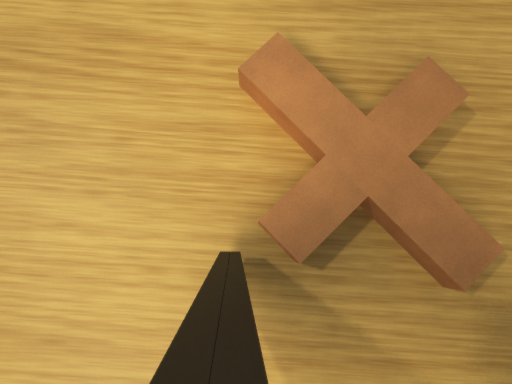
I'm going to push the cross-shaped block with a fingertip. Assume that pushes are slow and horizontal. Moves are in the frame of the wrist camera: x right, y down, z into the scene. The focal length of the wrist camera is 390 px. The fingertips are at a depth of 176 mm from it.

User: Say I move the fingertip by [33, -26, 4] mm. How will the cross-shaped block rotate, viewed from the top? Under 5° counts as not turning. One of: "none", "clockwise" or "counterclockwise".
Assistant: none
